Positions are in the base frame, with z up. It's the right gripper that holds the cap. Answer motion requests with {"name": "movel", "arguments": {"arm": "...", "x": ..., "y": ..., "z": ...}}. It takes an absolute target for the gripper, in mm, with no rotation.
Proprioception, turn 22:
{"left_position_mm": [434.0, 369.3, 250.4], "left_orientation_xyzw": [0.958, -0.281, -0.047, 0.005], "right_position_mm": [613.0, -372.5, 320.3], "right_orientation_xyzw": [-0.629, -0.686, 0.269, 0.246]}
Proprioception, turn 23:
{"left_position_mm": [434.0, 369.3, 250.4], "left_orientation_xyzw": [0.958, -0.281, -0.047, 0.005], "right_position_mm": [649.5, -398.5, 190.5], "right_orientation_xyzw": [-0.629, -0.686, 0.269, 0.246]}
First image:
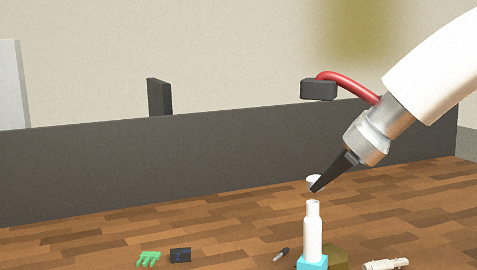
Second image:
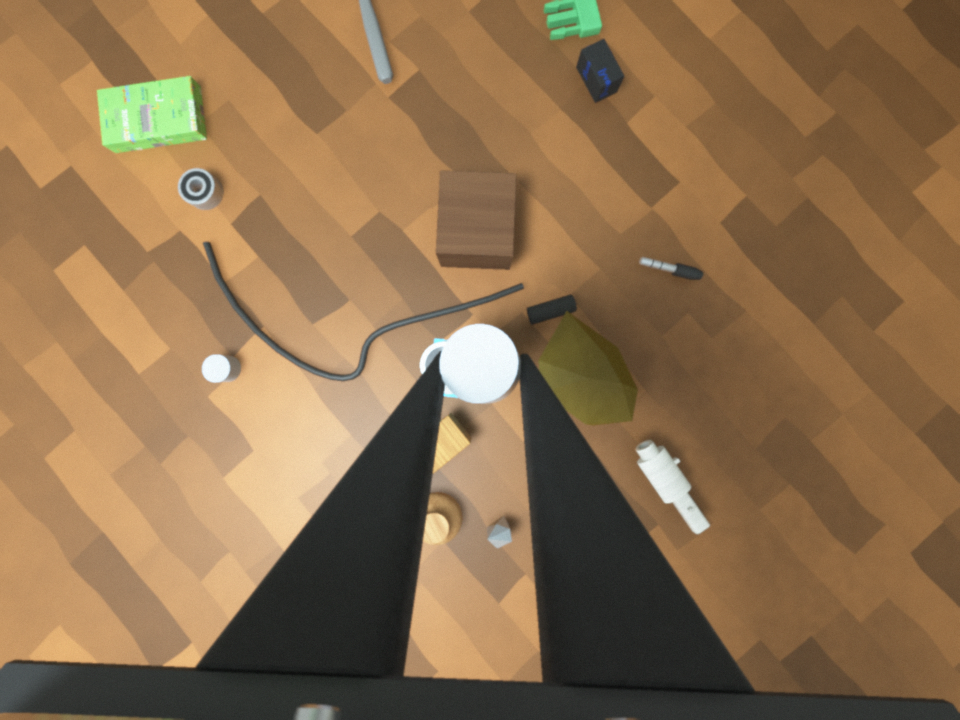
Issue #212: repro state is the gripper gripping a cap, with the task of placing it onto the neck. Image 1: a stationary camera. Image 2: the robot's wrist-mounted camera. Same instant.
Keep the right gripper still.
{"name": "movel", "arguments": {"arm": "right", "x": 649.5, "y": -398.5, "z": 190.5}}
